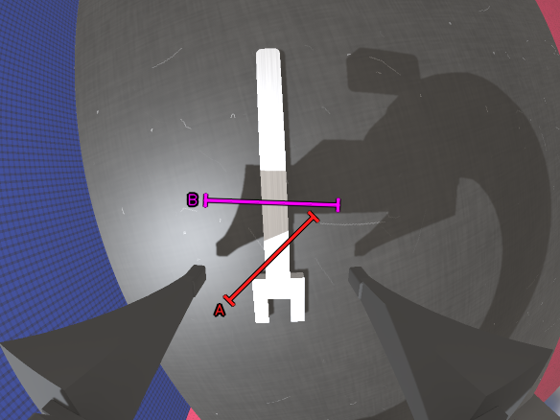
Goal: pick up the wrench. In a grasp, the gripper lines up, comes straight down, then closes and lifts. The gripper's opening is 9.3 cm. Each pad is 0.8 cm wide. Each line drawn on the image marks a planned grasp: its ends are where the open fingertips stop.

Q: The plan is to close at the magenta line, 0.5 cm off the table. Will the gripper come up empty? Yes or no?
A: No
